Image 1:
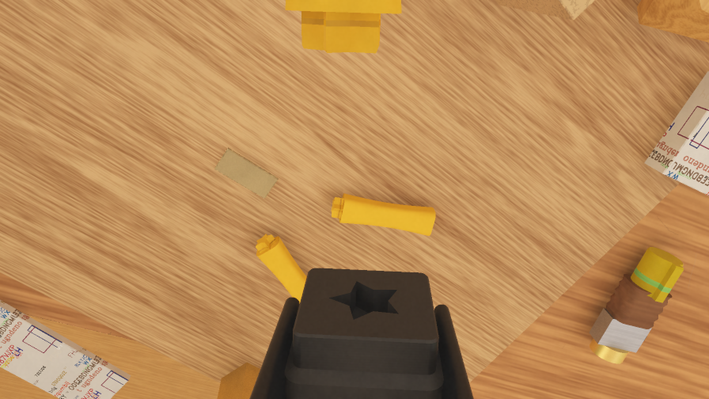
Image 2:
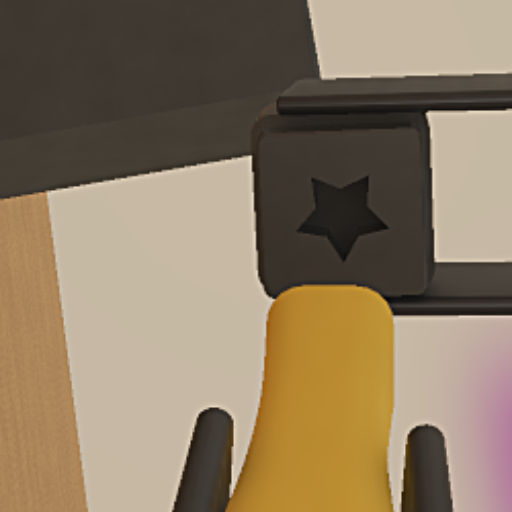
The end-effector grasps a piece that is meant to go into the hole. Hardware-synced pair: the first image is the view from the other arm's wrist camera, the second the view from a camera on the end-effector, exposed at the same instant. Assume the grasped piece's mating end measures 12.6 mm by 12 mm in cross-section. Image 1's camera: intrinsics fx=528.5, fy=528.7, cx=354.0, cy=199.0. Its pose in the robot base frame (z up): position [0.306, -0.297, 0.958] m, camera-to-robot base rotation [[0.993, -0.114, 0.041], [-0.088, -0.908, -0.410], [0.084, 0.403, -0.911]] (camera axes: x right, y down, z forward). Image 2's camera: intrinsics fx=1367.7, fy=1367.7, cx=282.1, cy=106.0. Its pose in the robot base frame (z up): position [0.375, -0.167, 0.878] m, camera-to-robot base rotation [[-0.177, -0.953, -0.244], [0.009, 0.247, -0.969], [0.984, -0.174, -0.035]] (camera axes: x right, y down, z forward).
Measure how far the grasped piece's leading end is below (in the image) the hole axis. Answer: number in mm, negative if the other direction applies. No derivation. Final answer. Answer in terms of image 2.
5.2
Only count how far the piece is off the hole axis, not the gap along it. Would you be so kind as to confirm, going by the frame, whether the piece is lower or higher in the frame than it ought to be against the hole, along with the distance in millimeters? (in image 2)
Lower, 5.2 mm
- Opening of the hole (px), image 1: (366, 299)
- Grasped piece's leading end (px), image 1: (344, 49)
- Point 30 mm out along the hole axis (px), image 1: (373, 141)
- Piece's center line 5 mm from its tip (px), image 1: (344, 16)
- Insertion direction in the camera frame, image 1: [-0.03, 0.94, 0.35]
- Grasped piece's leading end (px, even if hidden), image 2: (331, 346)
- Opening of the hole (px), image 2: (341, 215)
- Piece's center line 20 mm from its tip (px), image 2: (326, 410)
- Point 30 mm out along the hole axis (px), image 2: (336, 268)
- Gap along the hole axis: 44.3 mm
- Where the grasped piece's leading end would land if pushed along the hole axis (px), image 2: (340, 250)
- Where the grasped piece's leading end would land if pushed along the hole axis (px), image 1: (338, 297)
